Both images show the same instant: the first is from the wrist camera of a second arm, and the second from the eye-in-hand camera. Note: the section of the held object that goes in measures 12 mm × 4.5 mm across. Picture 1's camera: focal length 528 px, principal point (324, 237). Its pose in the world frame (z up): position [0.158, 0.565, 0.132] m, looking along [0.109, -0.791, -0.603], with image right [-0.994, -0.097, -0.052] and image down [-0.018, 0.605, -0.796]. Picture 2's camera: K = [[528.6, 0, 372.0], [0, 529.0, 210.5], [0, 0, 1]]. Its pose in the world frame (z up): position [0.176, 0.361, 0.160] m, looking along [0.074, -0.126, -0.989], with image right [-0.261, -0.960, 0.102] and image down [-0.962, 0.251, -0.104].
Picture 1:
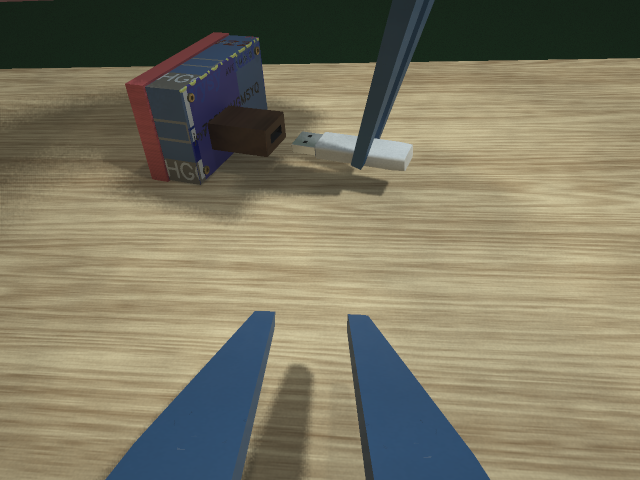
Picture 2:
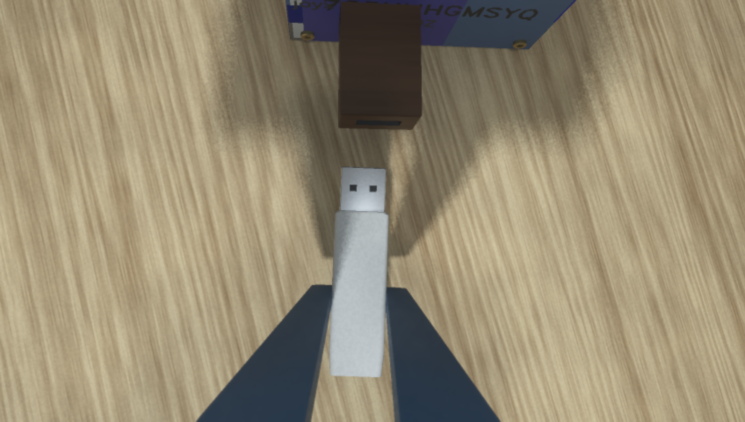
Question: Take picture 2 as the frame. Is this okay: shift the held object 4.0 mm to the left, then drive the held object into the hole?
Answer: No. That move goes the wrong way. Tilt the held object's back end 2.4° to the right, pivoting on its leading end. Turn it 4.7° clockwise, as seen from its back end. Move the held object 4.0 mm to the right. Then slide it straight in.
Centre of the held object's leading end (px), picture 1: (297, 141)
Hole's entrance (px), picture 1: (276, 134)
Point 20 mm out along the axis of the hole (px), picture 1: (314, 138)
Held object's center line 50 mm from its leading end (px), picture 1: (400, 156)
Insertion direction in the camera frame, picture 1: [-0.93, -0.17, 0.31]
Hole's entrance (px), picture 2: (378, 123)
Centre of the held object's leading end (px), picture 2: (363, 168)
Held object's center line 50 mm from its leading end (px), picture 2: (356, 358)
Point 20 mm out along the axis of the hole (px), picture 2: (378, 195)
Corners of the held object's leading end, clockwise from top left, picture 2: (341, 166), (386, 168), (385, 171), (342, 169)
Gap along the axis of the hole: 12.7 mm
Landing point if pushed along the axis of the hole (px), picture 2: (363, 123)
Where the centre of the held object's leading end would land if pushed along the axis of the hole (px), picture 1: (272, 138)
